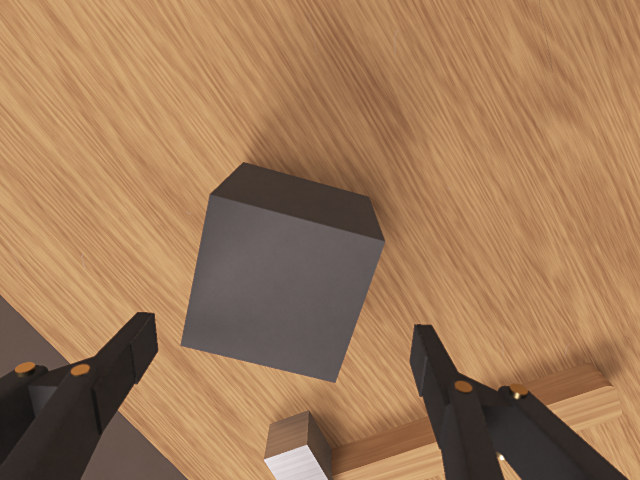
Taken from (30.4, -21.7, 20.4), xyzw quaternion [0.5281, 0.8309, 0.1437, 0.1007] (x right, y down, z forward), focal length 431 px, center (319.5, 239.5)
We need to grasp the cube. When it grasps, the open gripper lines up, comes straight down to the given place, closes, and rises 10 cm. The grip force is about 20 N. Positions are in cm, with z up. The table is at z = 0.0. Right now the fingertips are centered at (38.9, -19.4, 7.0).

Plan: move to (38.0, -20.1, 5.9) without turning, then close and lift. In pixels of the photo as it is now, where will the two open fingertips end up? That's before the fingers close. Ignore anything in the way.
(155, 289) and (400, 300)

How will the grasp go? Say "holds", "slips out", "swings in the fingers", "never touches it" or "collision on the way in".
holds
